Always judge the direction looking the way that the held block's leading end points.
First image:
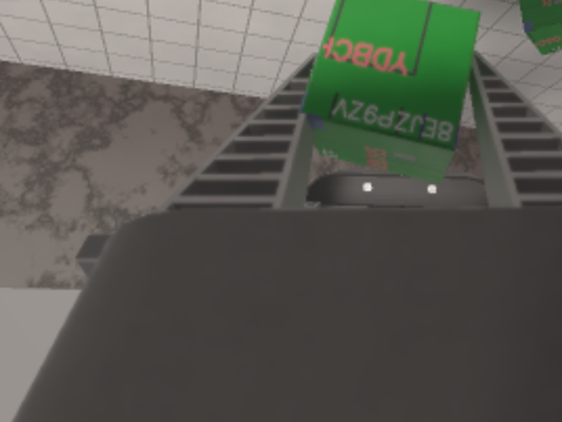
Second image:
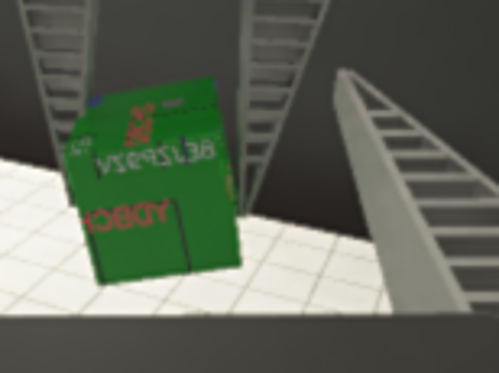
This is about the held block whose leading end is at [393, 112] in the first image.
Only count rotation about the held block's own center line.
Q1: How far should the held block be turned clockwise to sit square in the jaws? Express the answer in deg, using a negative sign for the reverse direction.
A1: -14
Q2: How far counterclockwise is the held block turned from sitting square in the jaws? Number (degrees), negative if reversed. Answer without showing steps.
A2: -14
